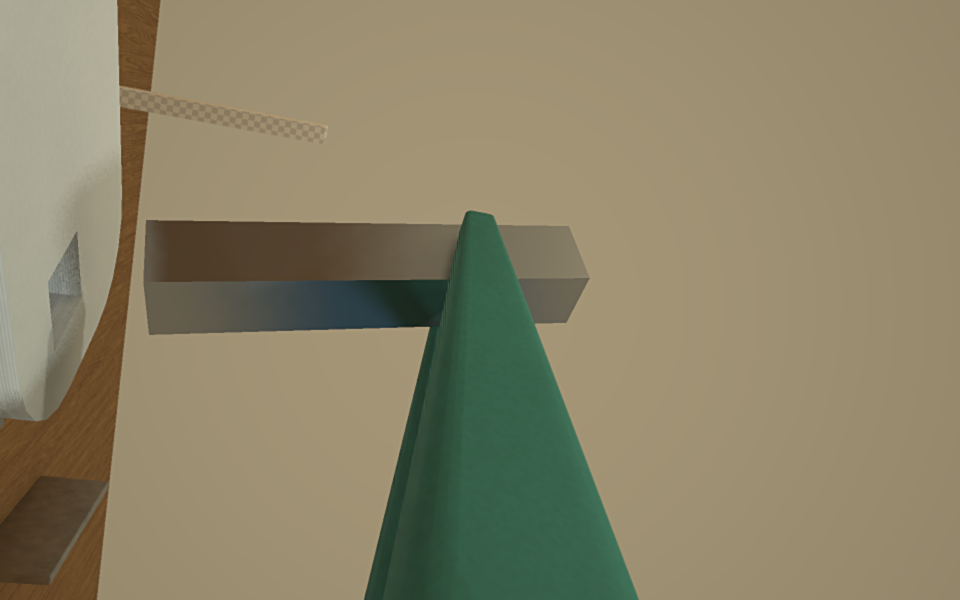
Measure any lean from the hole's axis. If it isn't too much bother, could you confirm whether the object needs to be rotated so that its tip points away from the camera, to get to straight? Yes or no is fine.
Yes
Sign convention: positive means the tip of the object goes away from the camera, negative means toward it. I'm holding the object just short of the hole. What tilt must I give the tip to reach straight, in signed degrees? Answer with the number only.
6
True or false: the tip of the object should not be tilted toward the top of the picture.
False
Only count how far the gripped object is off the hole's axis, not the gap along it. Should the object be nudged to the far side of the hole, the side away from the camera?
No
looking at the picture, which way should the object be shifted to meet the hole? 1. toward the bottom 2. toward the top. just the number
1
